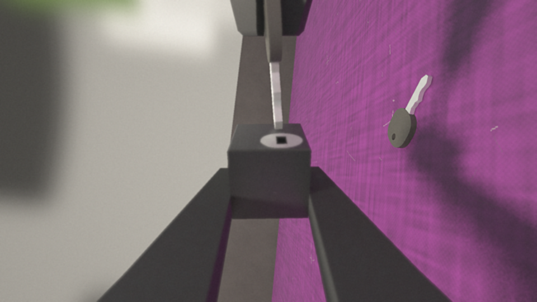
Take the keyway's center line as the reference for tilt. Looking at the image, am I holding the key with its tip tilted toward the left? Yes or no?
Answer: No
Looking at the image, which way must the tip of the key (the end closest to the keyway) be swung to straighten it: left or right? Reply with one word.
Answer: left
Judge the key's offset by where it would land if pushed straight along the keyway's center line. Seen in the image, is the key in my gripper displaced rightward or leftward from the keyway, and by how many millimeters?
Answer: Leftward, 1 mm
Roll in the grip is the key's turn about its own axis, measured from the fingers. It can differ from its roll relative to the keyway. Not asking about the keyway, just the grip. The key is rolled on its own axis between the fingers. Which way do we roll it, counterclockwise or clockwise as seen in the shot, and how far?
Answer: Clockwise, 23°
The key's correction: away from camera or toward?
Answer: Toward the camera.
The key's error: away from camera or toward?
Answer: Away from the camera.
